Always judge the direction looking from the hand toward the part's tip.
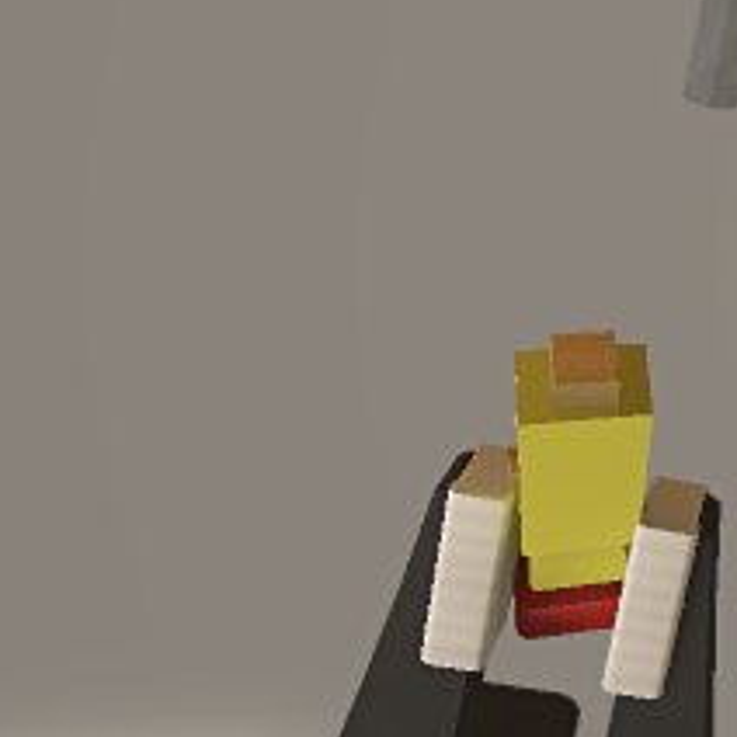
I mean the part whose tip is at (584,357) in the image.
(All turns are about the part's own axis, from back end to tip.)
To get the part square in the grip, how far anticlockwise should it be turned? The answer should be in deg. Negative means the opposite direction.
+19
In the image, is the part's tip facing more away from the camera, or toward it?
toward
